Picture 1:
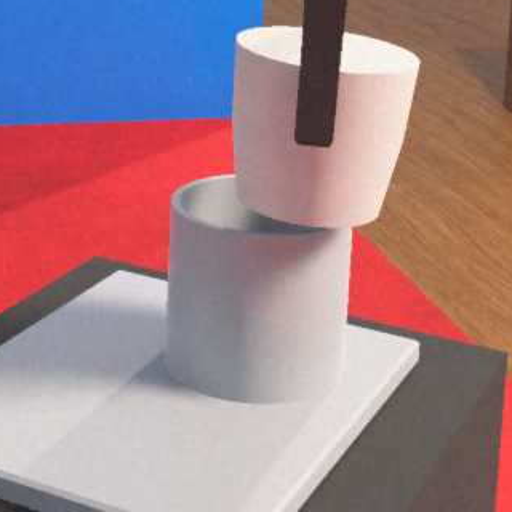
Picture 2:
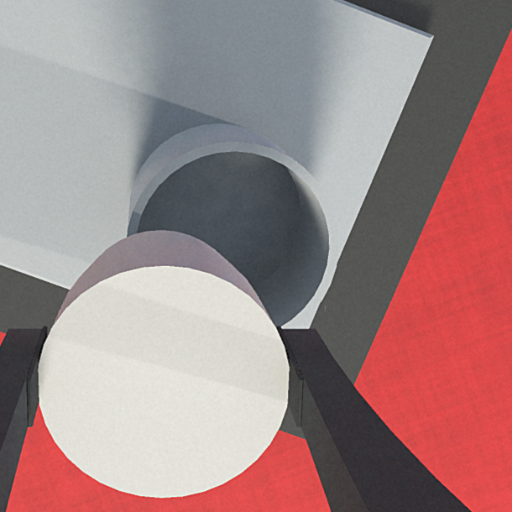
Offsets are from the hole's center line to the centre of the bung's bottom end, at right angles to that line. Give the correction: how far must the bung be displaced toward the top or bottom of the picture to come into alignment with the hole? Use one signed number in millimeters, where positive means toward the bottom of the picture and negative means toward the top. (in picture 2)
-9.6 mm
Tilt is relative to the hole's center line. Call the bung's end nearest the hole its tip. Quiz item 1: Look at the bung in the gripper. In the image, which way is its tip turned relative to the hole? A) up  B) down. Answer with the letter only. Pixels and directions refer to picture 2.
A
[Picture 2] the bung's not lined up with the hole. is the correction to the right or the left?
to the right
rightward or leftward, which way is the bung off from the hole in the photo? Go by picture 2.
leftward
